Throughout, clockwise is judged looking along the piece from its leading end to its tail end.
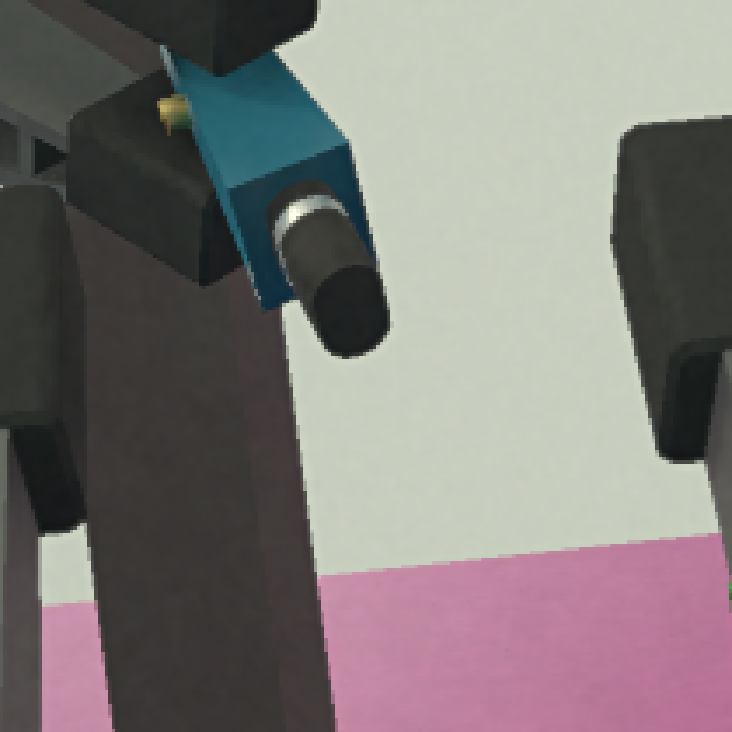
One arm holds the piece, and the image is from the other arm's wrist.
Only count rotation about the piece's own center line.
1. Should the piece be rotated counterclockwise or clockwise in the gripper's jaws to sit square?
clockwise

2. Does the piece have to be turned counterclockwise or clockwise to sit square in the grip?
clockwise
